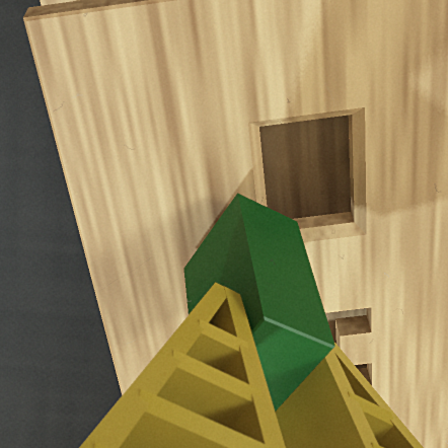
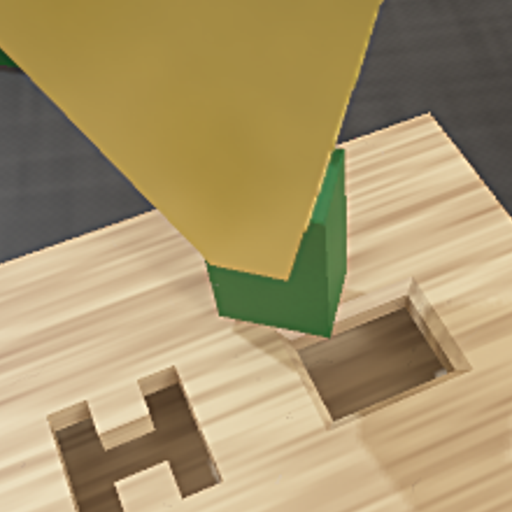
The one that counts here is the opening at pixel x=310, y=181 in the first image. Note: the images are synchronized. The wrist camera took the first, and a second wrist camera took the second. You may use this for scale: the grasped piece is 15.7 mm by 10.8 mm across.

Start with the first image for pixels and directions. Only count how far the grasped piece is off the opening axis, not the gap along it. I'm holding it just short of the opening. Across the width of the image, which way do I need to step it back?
To the right.

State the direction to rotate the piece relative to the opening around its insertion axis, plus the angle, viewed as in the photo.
counterclockwise, 38°

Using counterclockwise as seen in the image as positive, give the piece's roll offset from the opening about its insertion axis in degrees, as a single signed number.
-38

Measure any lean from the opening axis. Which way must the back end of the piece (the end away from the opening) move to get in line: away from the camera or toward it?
Toward it

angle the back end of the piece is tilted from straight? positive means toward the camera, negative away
-4°

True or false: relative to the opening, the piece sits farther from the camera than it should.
True

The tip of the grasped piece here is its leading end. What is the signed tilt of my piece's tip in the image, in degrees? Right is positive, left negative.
-2°

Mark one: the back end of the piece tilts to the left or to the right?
right

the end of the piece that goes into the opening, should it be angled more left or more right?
right
